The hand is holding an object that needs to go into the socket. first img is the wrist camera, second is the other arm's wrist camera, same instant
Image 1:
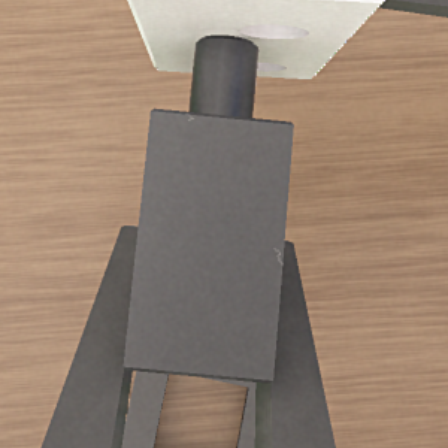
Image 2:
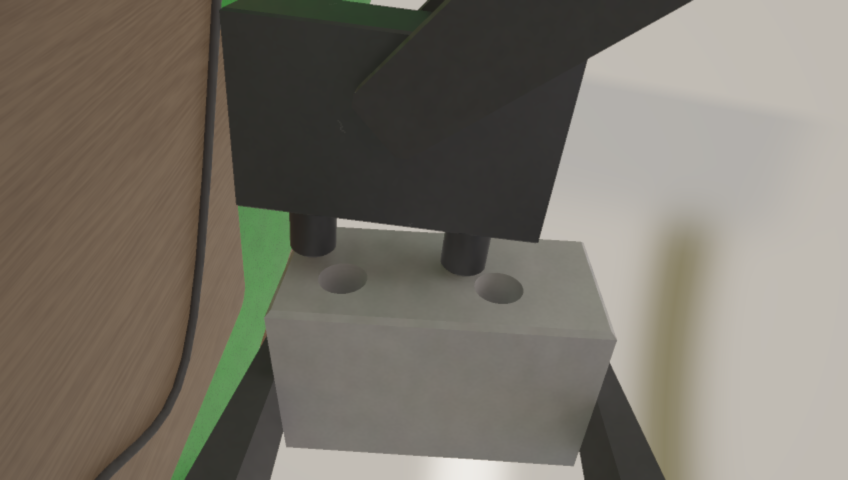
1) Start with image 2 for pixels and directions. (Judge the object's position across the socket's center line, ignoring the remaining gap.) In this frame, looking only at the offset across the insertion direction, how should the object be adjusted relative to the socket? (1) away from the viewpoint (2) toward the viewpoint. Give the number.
2
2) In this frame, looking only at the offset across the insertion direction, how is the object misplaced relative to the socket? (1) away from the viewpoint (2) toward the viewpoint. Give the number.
1
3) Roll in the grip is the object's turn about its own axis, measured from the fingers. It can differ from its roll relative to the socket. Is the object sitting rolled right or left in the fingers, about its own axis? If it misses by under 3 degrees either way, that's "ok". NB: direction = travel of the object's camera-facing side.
ok
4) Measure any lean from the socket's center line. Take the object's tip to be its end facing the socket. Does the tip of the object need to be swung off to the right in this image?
Yes.
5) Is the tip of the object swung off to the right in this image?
No.
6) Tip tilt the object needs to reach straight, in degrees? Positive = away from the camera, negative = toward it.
+2°
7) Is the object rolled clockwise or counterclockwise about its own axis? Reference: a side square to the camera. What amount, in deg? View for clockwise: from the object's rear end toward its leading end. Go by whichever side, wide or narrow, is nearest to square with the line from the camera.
clockwise, 3 degrees
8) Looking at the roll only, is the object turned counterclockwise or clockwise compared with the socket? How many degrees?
clockwise, 1 degree
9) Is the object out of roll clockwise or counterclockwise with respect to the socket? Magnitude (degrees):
clockwise, 1 degree
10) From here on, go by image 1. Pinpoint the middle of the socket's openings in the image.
(265, 51)
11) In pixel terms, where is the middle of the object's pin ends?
(223, 65)
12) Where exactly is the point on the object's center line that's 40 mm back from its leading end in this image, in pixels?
(197, 335)
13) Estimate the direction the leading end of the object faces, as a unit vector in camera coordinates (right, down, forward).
[0.09, -0.98, 0.14]
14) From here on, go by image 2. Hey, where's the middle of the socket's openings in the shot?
(420, 283)
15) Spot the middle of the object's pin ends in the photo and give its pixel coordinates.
(387, 255)
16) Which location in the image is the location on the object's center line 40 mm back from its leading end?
(408, 33)
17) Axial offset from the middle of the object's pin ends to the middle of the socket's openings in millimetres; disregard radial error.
1 mm
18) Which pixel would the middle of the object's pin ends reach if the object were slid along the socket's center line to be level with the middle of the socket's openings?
(387, 261)
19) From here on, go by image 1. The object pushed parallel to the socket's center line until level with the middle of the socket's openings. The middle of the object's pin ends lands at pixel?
(223, 56)
